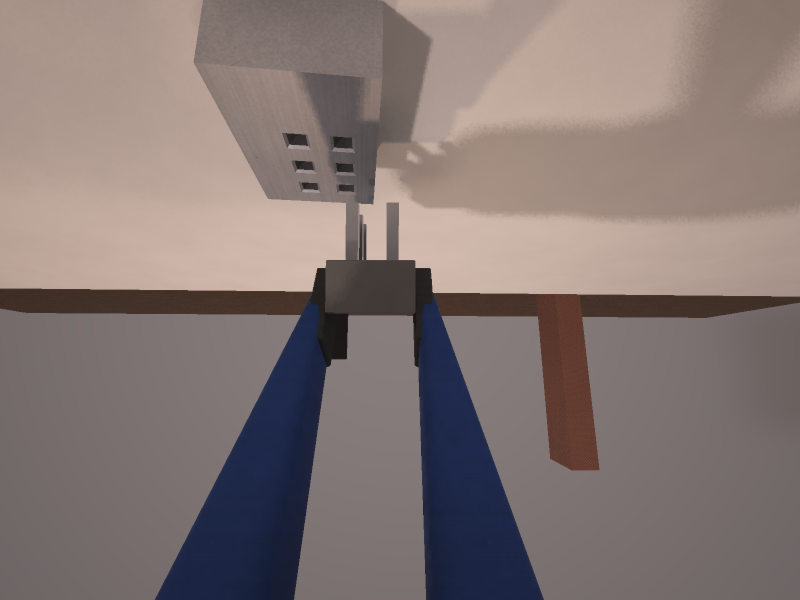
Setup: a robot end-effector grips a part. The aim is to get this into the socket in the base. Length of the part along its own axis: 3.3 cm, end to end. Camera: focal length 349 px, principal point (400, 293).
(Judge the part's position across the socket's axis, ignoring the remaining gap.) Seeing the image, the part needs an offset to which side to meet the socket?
The left
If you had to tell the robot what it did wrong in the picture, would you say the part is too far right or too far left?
I'd say it's too far right.
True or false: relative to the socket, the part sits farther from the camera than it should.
True
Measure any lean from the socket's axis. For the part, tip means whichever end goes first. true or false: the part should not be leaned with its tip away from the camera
false
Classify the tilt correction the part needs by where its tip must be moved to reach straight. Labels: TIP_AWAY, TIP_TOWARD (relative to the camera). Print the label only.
TIP_AWAY
